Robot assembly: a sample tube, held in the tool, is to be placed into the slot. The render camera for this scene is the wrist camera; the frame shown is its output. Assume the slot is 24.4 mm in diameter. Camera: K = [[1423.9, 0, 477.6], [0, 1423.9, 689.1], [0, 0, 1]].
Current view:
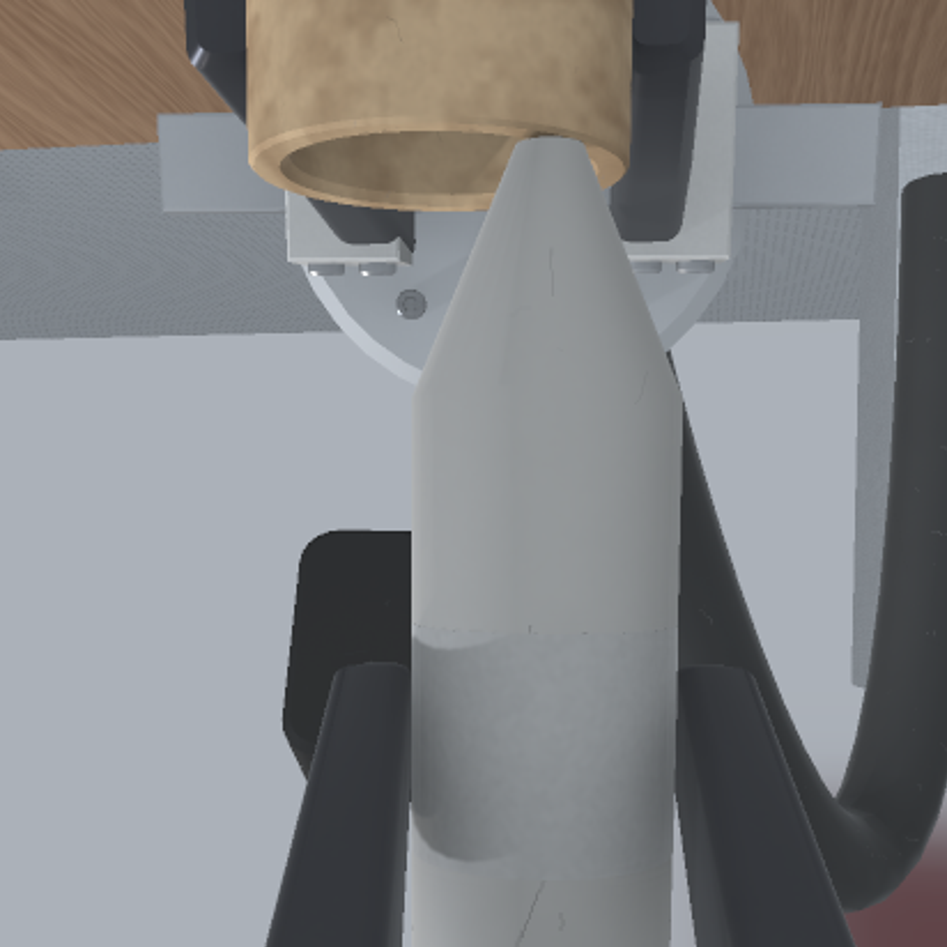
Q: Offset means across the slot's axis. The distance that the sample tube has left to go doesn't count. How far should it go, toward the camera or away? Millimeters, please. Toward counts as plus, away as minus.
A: -11 mm
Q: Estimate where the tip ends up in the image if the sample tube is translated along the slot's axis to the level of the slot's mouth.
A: x=549, y=137
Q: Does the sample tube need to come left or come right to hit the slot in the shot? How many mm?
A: Left, 9 mm
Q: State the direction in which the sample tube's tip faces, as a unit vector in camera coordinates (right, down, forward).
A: [0.01, -0.99, -0.12]
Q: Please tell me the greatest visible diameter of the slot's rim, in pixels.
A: 296 px
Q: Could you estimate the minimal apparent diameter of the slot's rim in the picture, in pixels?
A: 71 px
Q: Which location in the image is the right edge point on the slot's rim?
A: x=587, y=173
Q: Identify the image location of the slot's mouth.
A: x=439, y=172
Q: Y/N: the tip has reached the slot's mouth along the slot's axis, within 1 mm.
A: Yes
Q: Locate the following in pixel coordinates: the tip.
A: x=549, y=145
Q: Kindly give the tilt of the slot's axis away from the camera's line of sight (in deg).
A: 77 deg
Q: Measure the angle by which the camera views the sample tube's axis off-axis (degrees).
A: 76 deg
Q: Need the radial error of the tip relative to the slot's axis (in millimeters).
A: 14 mm
